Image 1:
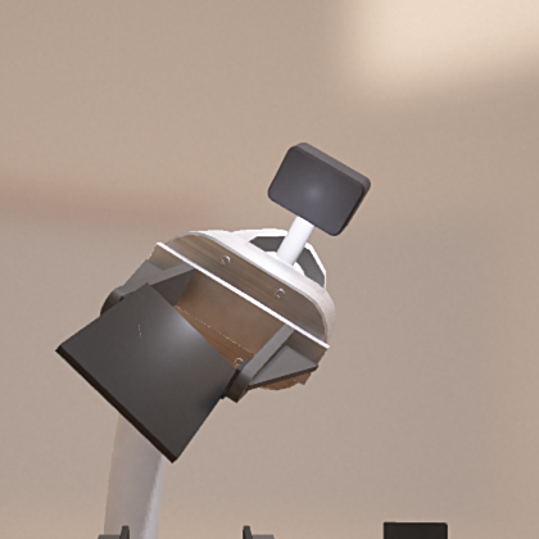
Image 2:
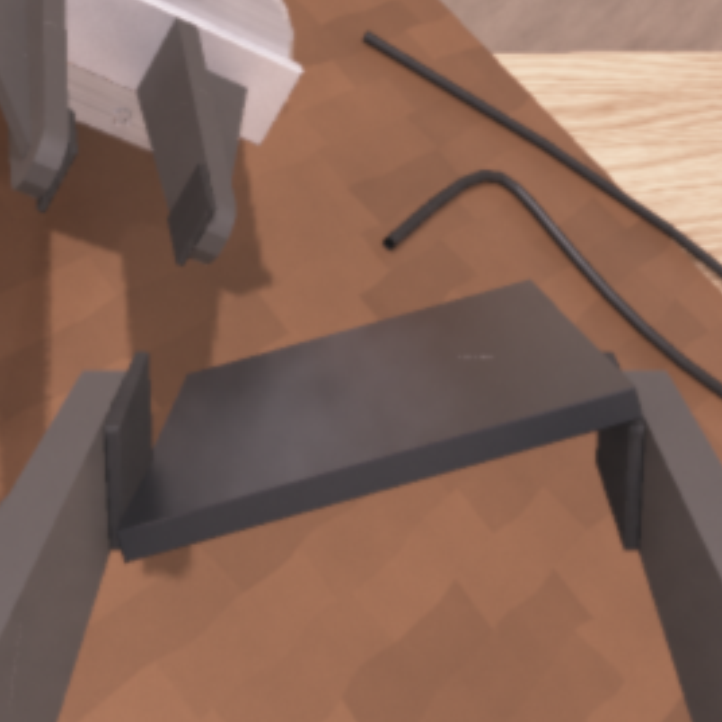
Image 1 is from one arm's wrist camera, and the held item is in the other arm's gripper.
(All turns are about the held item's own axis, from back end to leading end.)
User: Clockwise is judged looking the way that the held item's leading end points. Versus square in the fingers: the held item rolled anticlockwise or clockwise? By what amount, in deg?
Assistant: 15° anticlockwise

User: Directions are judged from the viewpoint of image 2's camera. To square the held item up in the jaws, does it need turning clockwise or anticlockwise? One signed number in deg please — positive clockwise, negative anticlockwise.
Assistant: 15
